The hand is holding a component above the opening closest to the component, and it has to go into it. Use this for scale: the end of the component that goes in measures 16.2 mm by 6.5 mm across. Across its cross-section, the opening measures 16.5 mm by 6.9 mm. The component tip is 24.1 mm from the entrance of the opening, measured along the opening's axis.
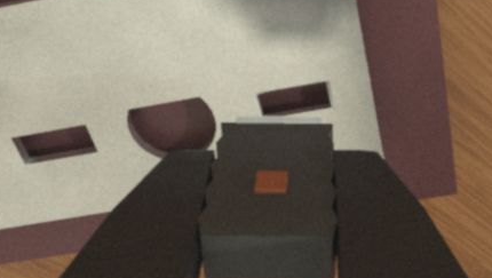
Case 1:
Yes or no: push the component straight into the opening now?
No. Twist the component 12 degrees anticlockwise, as seen from its back end. Move the component 3 mm to the right and 8 mm away from the viewer. Then push it straight in.

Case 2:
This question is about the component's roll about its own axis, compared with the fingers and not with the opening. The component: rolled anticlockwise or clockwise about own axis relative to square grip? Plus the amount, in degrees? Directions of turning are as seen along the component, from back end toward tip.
clockwise, 1 degree

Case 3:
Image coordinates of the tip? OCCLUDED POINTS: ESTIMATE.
(279, 130)

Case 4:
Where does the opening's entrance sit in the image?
(294, 103)

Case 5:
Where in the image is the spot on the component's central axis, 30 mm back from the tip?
(269, 236)

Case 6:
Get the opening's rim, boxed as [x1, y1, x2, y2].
[256, 84, 331, 121]

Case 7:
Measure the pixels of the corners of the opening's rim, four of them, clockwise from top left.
(256, 96), (326, 84), (331, 109), (263, 121)

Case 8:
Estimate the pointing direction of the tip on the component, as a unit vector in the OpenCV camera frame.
[0.01, -0.52, 0.85]

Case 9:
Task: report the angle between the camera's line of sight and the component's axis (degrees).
33 degrees

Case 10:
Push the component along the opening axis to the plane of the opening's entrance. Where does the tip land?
(284, 72)
